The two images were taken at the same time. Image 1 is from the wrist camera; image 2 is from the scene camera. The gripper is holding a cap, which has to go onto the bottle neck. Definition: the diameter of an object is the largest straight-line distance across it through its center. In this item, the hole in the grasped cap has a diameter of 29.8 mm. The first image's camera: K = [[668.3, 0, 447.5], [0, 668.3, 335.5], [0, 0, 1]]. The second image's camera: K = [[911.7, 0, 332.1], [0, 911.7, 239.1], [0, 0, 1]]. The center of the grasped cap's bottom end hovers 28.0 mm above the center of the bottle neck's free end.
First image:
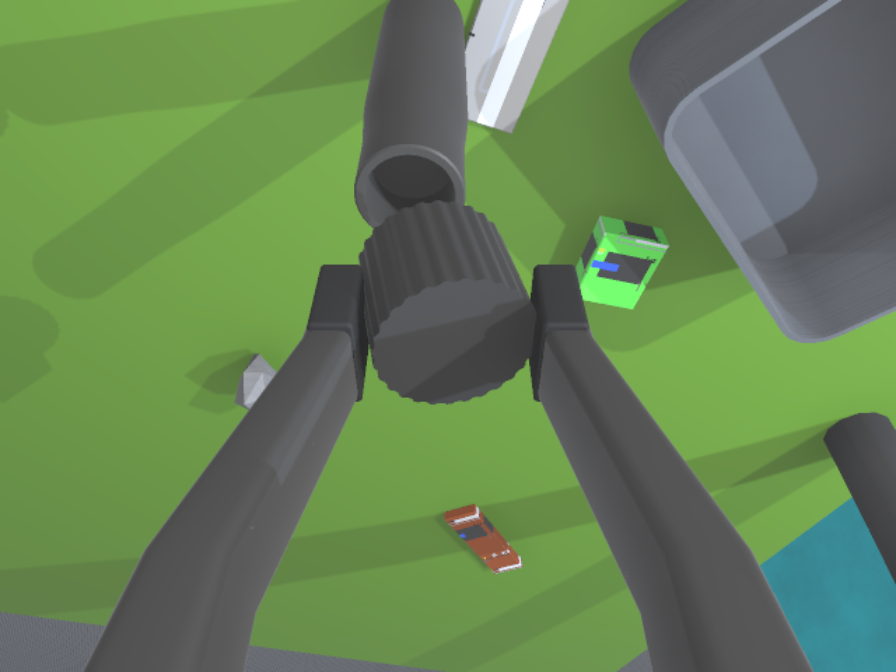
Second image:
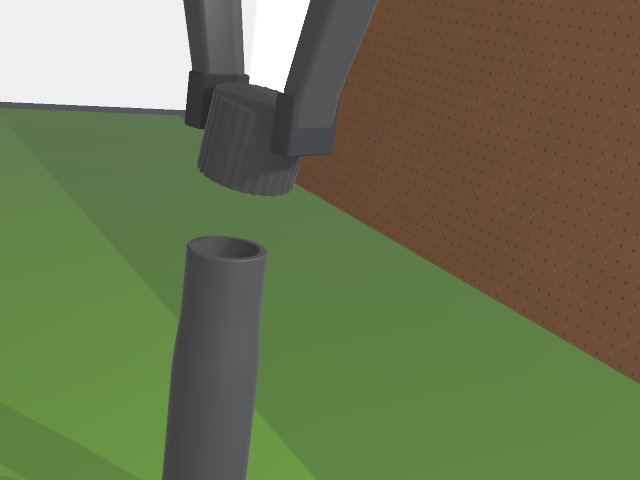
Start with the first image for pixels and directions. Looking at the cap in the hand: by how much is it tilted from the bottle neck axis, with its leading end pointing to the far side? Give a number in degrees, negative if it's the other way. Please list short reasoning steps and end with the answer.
Leading end at (431, 265)
20 mm back along its center line: (450, 324)
If it were straight, that would be at (430, 325)
The difference has a component of 1.1 px to the near side
At about 3.66 px/mm, that's 1.1 / 3.66 = 0.3 mm
Its rear end leans asin(0.3 / 20) = 1° that way, so its leading end points to the far side
Answer: +1
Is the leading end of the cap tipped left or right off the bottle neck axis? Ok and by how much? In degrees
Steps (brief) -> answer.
Leading end at (431, 265)
20 mm back along its center line: (450, 324)
If it were straight, that would be at (430, 325)
The difference has a component of 19.7 px right
At about 4.93 px/mm, that's 19.7 / 4.93 = 4.0 mm
Its rear end leans asin(4.0 / 20) = 12° that way, so its leading end points left
Answer: Left, 12 degrees
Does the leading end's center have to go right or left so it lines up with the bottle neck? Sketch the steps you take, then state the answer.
Leading end at (431, 265), bottle neck at (409, 196)
Gap along the axis ≈ 28.0 mm
Pushed straight on, it lands at (433, 199)
Its miss has a component of 24.1 px right
Scale that way ≈ 3.93 px/mm
Offset = 24.1 / 3.93 = 6.1 mm
Answer: Left
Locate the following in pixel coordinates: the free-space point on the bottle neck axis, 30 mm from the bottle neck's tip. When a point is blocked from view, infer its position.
(404, 268)
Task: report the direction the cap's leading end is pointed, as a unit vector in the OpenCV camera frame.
[-0.20, -0.67, 0.71]
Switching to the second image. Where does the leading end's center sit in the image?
(245, 174)
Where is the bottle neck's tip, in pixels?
(227, 247)
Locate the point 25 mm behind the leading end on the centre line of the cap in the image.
(263, 105)
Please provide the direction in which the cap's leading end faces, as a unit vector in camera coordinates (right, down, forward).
[-0.27, 0.88, 0.40]
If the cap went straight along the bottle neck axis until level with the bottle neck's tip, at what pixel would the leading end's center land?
(237, 252)
